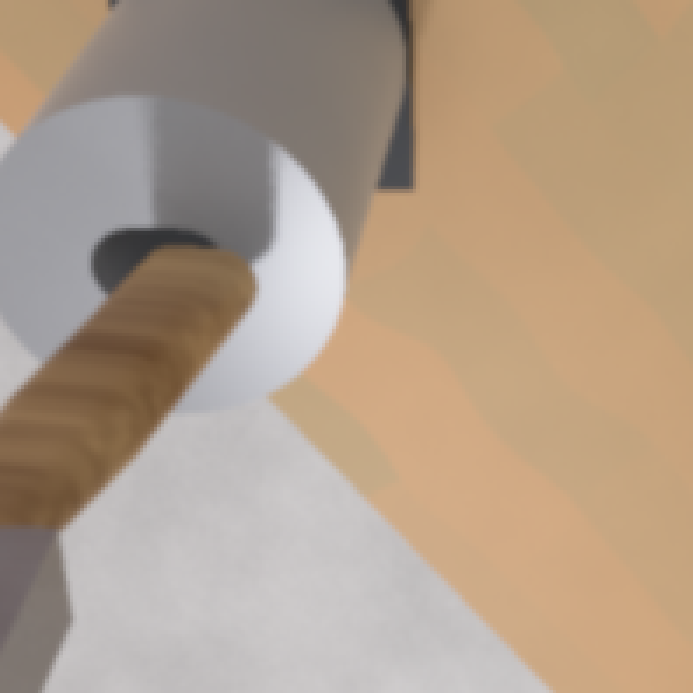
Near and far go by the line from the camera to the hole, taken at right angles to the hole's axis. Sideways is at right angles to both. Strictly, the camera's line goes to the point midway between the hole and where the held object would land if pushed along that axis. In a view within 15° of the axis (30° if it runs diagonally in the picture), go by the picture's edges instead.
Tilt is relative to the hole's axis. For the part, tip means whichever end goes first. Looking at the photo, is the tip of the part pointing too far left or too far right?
It's pointing too far right.
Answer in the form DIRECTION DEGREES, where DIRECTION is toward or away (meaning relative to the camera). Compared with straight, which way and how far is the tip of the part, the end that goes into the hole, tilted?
away 5
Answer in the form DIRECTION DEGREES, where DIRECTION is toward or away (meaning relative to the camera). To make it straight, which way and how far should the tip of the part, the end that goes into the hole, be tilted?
toward 5
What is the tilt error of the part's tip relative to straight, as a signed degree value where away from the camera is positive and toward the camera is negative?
+5°
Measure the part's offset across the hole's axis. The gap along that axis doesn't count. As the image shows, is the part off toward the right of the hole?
Yes
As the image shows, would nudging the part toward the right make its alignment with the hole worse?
Yes
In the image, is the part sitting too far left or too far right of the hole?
Right
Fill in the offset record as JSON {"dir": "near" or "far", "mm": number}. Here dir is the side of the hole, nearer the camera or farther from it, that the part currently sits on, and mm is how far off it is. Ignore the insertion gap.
{"dir": "near", "mm": 3.7}
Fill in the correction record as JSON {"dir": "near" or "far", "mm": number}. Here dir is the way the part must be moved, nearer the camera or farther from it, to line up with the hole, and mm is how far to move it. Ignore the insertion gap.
{"dir": "far", "mm": 3.7}
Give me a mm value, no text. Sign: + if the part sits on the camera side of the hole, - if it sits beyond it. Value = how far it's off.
3.7
